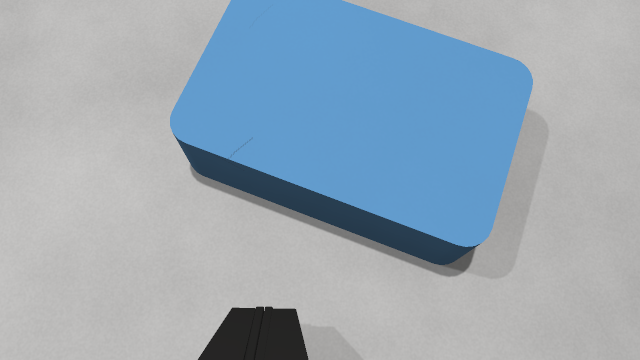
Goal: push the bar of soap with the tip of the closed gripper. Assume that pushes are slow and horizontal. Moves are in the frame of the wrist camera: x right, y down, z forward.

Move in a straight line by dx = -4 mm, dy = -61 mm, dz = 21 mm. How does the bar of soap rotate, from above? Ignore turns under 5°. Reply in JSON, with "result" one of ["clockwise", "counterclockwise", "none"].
{"result": "clockwise"}
